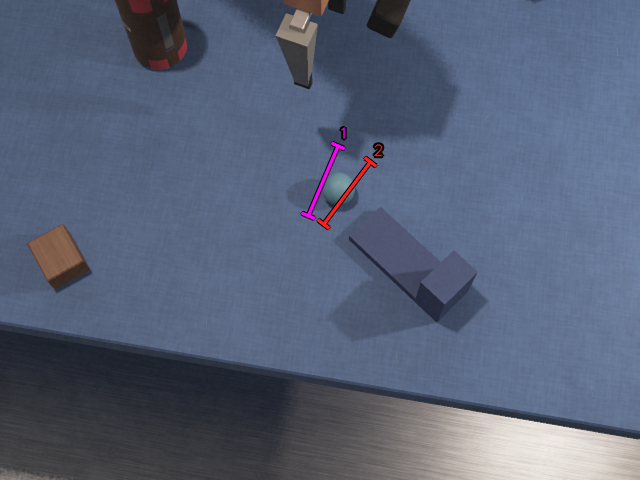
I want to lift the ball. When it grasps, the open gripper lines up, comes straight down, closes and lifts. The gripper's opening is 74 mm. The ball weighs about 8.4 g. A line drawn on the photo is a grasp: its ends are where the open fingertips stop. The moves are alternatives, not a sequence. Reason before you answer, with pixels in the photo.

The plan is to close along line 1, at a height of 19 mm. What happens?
Open fingertips: [308, 215] and [338, 145]
Way in: clear.
The fingers overlap it by 8 mm from their tips.
They meet a corner or a slope.
That's too steep for friction to hold.
Answer: It slips out of the fingers as they lift.

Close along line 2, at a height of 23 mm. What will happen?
Open fingertips: [323, 224] and [370, 161]
Way in: clear.
The fingers overlap it by 6 mm from their tips.
They meet a corner or a slope.
That's too steep for friction to hold.
Answer: It slips out of the fingers as they lift.
